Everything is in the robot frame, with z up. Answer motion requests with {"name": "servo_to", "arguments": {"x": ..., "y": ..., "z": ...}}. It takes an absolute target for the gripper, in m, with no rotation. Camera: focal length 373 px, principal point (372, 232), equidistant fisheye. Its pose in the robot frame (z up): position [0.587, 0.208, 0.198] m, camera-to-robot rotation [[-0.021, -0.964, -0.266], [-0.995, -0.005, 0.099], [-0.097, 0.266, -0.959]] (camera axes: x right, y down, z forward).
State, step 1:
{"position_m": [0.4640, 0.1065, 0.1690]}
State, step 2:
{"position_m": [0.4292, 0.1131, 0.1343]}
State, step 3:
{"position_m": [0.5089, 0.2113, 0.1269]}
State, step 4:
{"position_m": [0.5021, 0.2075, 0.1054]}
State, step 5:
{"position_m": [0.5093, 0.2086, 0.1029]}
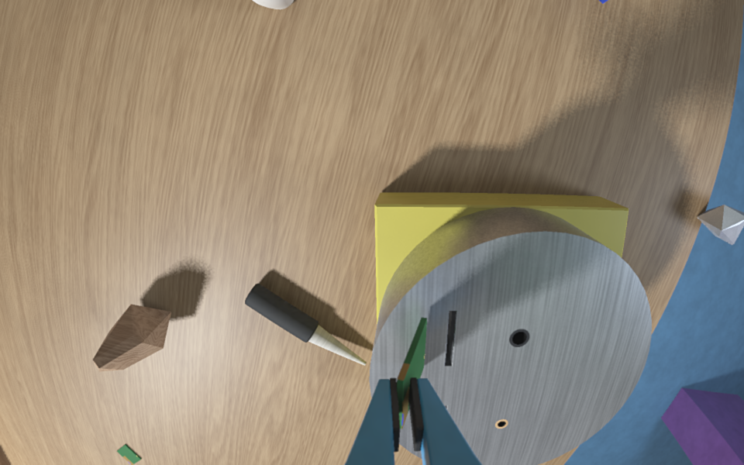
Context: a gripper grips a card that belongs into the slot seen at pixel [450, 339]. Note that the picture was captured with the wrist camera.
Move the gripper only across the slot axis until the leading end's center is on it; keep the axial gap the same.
{"name": "servo_to", "arguments": {"x": 0.5095, "y": 0.1981, "z": 0.1029}}

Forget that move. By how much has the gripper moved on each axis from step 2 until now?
[0.0801, 0.0955, -0.0314]
